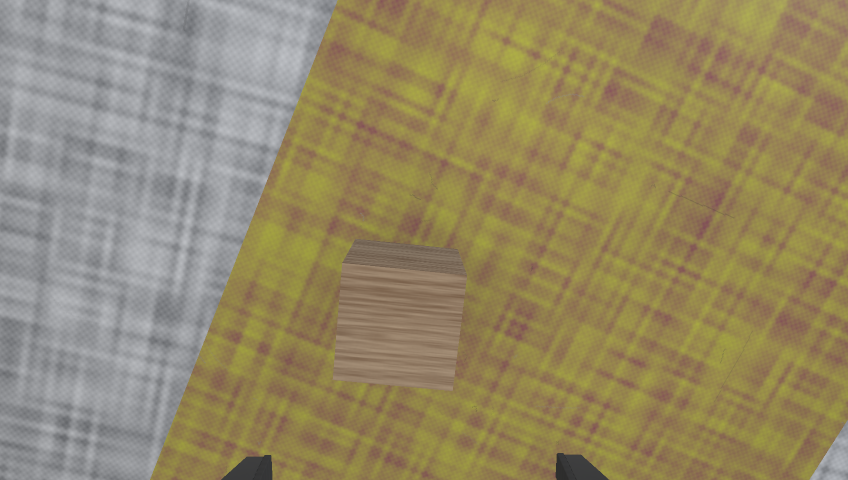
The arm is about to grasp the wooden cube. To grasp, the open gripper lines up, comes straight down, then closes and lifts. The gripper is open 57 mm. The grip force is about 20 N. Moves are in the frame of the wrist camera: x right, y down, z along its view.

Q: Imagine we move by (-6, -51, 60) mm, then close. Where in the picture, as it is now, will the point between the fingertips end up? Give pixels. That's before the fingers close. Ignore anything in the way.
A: (398, 220)

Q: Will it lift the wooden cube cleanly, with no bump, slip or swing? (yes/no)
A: no
